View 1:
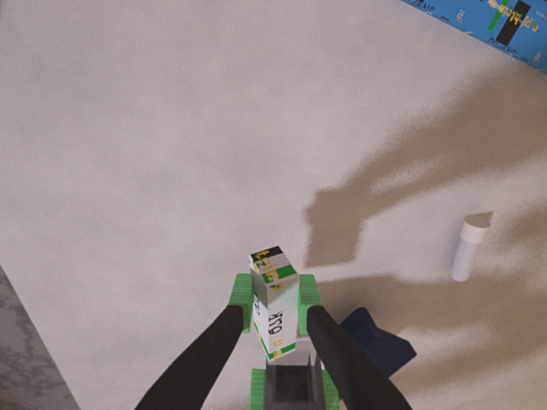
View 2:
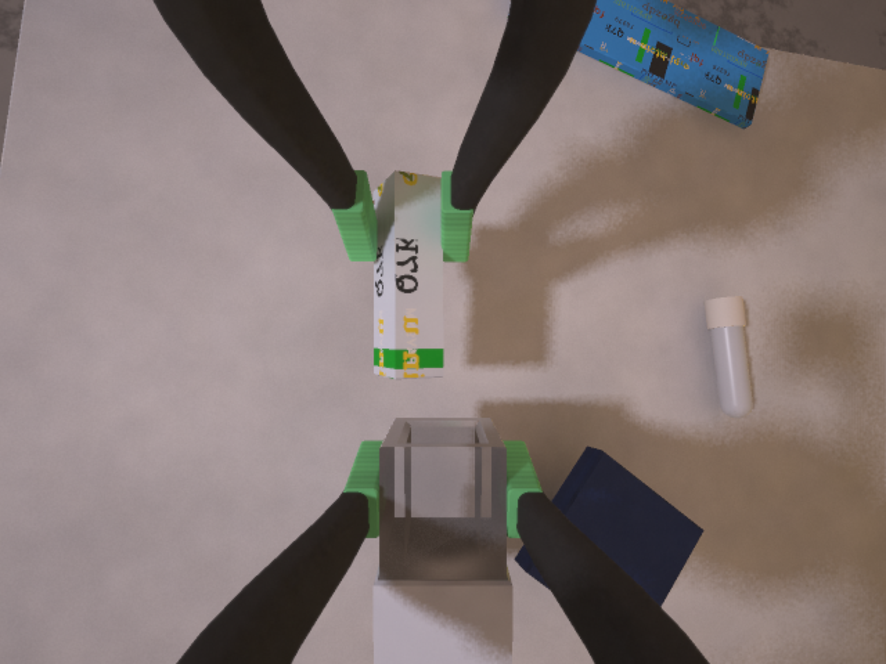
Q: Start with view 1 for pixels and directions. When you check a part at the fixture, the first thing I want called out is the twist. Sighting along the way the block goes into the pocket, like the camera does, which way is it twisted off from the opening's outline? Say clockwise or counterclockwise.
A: counterclockwise

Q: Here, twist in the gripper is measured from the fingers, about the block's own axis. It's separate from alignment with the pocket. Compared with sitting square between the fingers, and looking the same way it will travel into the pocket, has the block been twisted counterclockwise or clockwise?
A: counterclockwise

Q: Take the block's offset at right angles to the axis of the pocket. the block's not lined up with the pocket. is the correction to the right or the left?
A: to the right

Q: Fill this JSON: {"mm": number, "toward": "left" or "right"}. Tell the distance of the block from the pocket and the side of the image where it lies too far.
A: {"mm": 13.2, "toward": "left"}

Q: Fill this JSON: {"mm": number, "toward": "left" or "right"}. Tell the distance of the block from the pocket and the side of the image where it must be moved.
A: {"mm": 13.2, "toward": "right"}

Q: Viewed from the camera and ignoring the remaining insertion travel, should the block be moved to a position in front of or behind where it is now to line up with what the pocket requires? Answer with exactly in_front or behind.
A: in_front
